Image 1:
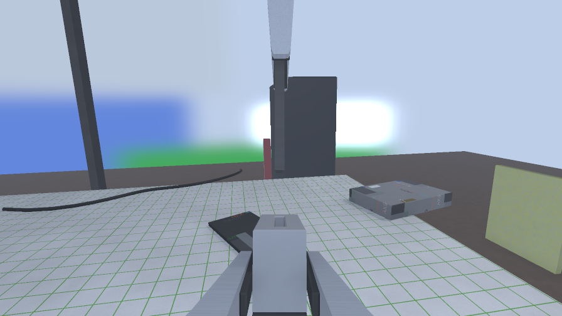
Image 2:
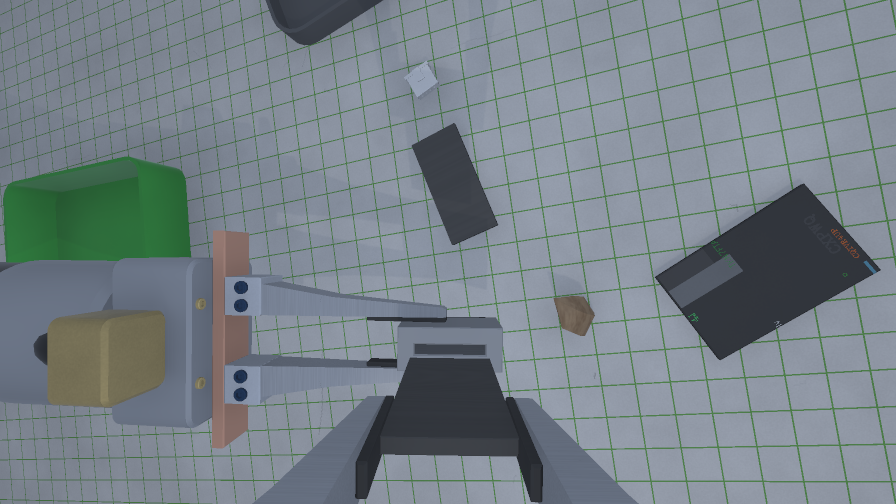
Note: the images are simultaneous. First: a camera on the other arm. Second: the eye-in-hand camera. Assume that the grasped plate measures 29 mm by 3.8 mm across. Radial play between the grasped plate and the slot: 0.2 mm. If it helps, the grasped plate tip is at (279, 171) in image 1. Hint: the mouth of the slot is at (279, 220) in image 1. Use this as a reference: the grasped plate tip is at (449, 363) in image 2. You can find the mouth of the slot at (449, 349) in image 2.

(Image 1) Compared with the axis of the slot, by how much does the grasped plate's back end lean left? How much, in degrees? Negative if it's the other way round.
0.0
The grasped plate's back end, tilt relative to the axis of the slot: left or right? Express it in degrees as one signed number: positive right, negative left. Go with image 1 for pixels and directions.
0.0
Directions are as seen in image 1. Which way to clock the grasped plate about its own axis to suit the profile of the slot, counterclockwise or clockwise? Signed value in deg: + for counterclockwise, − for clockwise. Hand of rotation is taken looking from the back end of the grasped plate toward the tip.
0.0
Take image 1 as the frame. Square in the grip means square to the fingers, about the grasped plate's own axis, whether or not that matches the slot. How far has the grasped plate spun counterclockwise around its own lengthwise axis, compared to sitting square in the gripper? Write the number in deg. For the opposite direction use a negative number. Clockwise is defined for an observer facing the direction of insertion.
0.0
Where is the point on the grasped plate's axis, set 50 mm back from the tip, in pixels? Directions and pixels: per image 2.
(449, 417)
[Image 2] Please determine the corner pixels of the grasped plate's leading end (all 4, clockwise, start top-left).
(409, 357), (489, 358), (489, 368), (409, 367)
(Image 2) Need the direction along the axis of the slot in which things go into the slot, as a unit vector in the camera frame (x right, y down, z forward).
[0.01, -0.01, 1.00]
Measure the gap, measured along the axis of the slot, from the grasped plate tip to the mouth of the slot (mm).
21 mm
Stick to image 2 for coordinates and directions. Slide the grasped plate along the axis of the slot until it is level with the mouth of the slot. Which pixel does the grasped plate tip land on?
(449, 349)
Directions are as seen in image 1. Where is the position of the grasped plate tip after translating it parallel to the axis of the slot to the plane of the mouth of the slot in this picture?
(279, 220)
